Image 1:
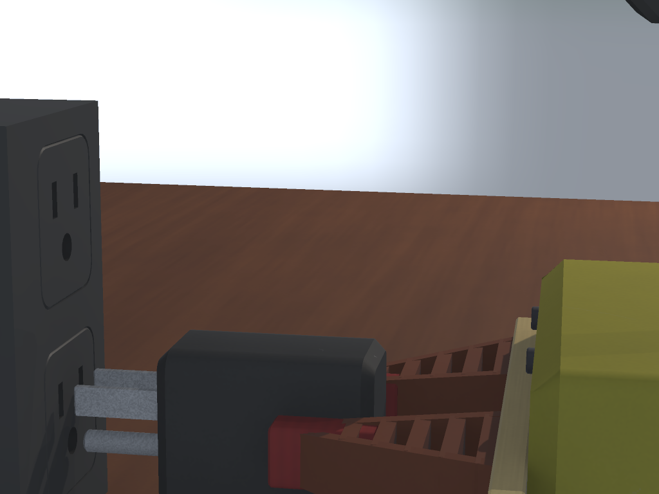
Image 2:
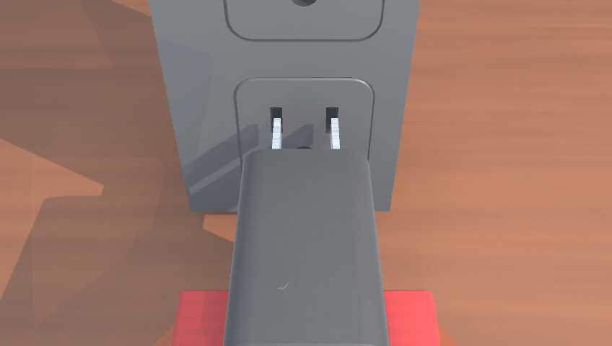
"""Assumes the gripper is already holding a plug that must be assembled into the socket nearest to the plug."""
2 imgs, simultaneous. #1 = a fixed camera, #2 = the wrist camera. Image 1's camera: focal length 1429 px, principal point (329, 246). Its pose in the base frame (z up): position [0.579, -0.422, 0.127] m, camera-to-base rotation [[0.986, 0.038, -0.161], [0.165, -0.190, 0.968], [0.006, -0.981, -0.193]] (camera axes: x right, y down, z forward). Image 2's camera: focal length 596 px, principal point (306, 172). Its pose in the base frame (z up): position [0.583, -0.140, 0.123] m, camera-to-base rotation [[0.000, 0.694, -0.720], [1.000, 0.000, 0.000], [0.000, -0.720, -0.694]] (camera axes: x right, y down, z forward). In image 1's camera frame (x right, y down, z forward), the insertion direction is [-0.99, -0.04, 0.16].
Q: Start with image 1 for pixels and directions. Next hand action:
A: It's lined up and straight, so slide it straight in.
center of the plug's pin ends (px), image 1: (85, 414)
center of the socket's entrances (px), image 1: (71, 414)
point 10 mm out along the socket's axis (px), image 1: (116, 417)
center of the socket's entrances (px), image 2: (304, 137)
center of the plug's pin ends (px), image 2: (306, 145)
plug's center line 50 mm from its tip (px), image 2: (306, 338)
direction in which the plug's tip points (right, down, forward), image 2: [0.00, -0.69, 0.72]
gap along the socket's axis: 2.9 mm
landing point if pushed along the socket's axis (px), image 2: (306, 136)
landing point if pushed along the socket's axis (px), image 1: (72, 413)
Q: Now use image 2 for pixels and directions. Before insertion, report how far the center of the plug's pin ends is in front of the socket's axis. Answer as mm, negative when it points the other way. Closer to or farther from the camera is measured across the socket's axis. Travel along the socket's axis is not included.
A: 0.1
